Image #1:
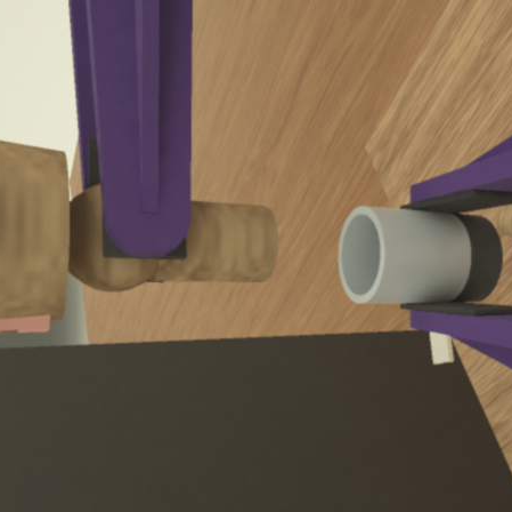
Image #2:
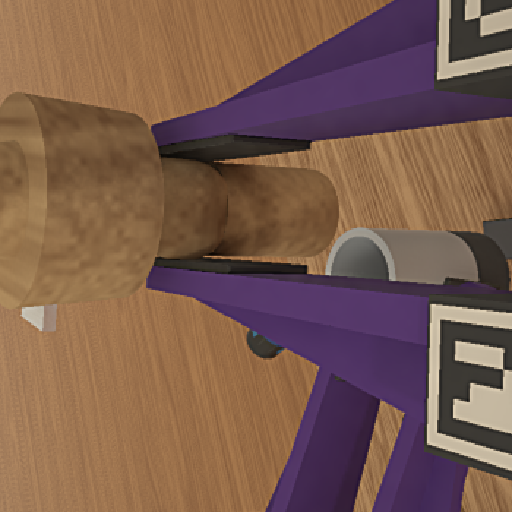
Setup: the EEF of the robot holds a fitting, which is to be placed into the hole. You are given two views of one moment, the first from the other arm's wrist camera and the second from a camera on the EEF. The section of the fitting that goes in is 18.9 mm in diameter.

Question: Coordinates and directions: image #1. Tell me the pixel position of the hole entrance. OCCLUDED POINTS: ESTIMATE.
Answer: x=360, y=254

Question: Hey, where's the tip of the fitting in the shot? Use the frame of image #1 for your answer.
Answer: x=265, y=244

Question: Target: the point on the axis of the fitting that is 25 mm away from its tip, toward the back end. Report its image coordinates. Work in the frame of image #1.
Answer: x=159, y=239

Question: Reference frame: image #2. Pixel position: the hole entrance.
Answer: x=358, y=279

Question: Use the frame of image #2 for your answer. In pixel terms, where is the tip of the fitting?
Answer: x=311, y=213

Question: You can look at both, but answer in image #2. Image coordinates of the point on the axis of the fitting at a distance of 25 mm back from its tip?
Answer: x=210, y=209

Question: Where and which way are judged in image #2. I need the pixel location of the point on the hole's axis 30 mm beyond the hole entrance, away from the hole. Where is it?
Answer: x=248, y=278

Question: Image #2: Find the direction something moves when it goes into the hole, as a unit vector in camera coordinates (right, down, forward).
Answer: [0.91, 0.02, 0.42]

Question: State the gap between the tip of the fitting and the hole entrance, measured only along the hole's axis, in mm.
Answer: 18.5

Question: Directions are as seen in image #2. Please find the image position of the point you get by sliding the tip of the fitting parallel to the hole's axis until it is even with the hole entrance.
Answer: x=378, y=216

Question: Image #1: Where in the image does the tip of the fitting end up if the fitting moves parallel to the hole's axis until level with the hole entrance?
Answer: x=332, y=247

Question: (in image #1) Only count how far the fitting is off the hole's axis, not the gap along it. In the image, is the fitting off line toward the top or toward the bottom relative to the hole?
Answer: Toward the top

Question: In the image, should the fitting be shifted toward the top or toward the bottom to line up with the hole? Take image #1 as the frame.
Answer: Toward the bottom

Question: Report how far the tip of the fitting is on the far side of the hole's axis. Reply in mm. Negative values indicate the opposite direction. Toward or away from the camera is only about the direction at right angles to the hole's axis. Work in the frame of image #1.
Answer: 15.5

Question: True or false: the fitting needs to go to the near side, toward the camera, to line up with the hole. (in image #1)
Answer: True

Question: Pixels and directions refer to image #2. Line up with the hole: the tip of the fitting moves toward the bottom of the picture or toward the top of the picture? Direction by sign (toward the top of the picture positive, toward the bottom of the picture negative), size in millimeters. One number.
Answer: -14.3

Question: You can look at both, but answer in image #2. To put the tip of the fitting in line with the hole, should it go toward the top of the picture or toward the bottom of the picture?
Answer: down
